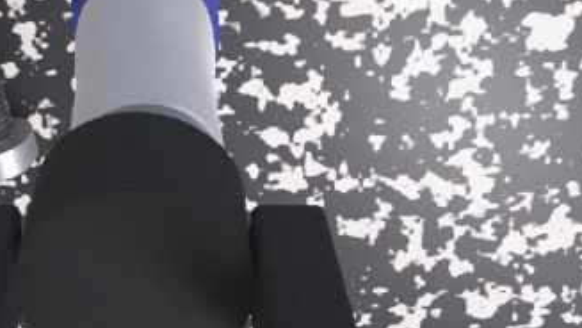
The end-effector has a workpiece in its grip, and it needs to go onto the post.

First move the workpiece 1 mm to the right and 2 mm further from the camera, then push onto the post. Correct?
No. That move goes the wrong way. Tilt the workpiece's back end 2.8° to the right and 4.9° nearer to the camera, pivoting on its leading end. Move the workpiece 1 mm to the right and 2 mm nearer to the camera. Then push it straight on.

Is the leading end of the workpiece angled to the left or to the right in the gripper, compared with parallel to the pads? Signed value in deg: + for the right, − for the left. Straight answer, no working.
3.0

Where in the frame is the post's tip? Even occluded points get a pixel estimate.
x=146, y=173

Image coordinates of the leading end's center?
x=139, y=199

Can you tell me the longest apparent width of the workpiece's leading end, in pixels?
211 px

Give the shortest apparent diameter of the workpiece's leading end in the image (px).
170 px

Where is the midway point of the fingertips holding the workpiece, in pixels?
x=135, y=246

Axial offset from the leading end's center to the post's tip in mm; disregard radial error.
3 mm

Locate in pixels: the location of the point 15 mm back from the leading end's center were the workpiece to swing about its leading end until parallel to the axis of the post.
x=139, y=279

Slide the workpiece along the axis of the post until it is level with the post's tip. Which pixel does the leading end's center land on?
x=139, y=187
